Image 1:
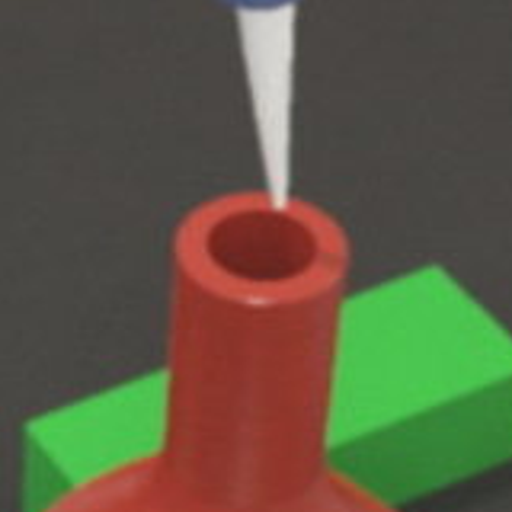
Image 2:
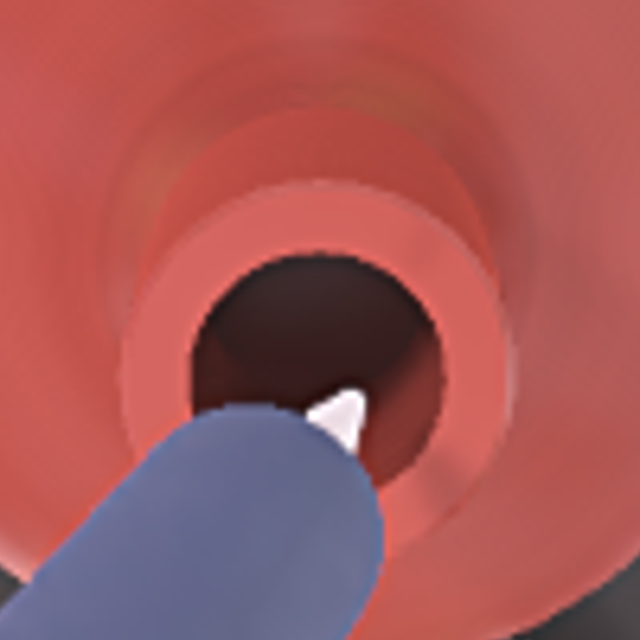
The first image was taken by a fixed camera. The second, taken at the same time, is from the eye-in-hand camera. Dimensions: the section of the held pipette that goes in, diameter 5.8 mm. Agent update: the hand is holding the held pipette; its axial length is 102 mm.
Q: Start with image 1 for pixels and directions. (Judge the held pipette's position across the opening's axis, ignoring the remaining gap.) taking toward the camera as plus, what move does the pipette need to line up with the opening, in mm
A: +0.6 mm
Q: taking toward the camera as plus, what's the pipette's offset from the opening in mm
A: -0.6 mm
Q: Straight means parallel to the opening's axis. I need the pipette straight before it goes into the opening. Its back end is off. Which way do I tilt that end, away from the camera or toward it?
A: Away from the camera.
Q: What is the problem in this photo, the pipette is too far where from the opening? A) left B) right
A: B
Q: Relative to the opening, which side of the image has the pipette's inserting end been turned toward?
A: Right
